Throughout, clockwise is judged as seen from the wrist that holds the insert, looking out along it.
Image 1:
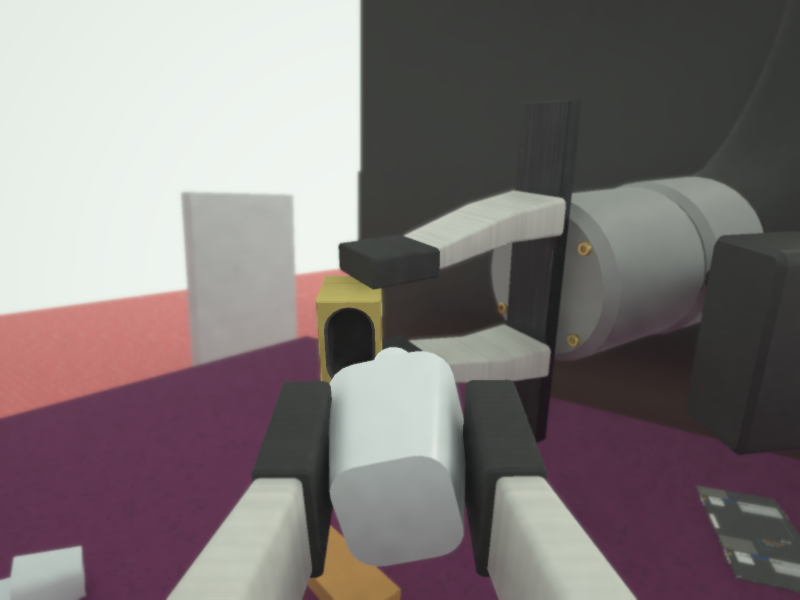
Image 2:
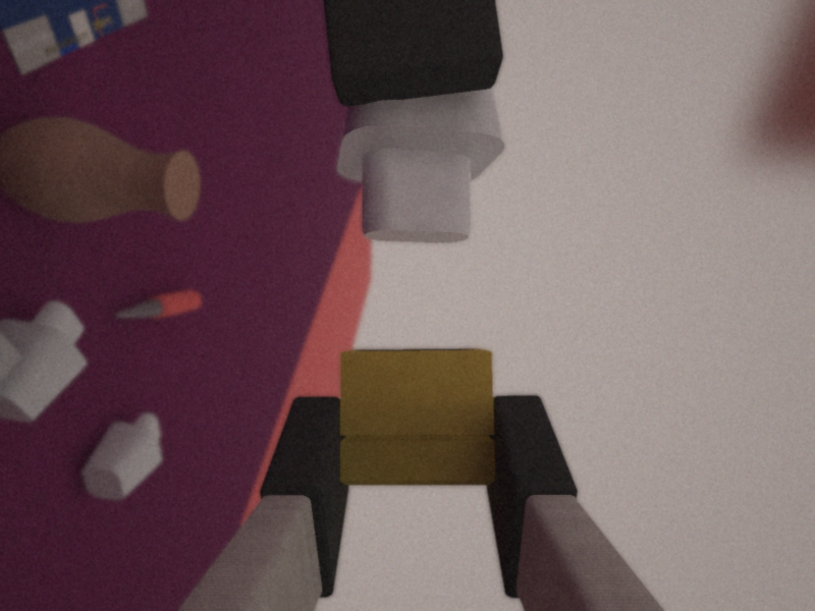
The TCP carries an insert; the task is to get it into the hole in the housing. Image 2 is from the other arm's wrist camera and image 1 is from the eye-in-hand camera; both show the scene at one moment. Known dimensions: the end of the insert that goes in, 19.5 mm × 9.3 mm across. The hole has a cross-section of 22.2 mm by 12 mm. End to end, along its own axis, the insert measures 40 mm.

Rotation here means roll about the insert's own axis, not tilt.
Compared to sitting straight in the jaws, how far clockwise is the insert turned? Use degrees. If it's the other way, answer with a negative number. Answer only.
-13
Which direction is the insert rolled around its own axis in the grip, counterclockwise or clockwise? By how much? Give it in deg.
Counterclockwise, 13 degrees
